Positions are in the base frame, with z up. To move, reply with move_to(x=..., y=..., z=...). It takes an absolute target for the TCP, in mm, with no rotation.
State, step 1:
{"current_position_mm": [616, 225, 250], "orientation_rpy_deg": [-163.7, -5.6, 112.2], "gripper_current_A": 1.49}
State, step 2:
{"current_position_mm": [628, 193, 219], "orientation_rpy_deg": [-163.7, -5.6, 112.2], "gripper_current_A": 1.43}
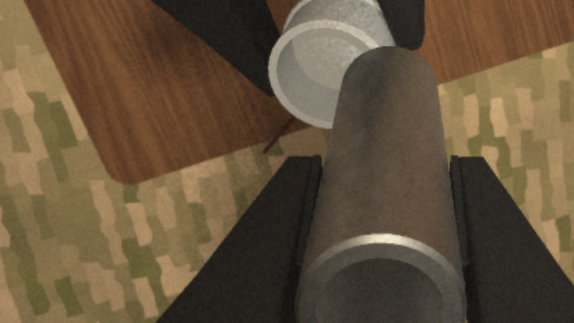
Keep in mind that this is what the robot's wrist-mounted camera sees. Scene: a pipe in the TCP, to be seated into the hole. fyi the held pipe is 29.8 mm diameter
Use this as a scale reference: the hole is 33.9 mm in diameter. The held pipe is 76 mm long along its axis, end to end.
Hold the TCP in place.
move_to(x=628, y=193, z=219)
